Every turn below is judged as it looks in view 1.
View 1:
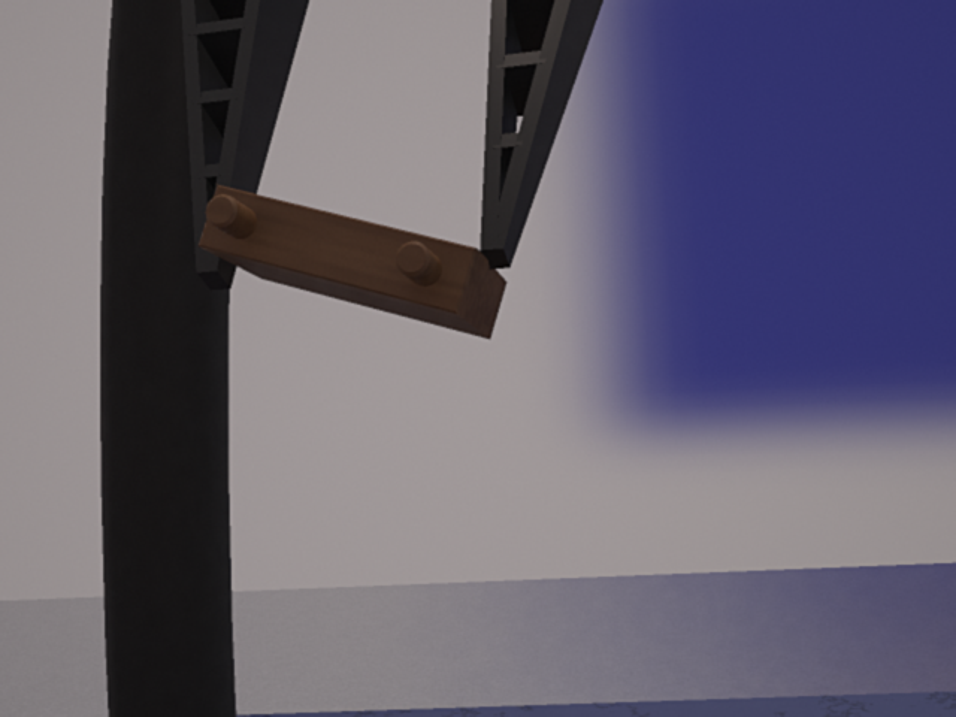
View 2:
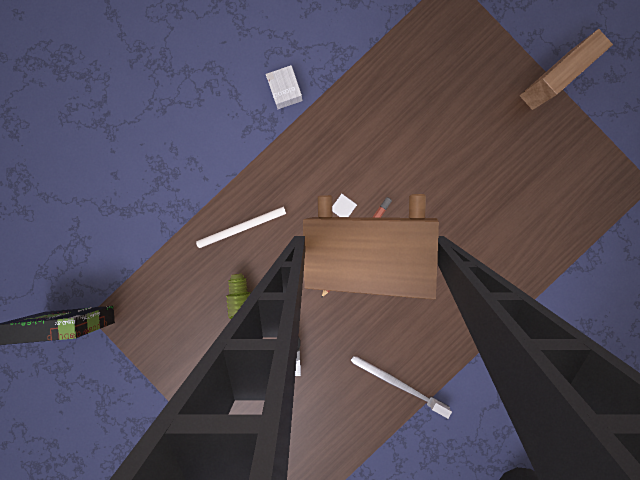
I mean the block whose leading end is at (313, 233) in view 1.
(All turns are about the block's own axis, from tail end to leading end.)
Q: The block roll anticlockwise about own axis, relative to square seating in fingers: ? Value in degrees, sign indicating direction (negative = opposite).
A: -18
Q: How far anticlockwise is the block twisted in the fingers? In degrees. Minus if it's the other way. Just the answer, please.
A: -18
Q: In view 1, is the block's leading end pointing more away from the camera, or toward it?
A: toward
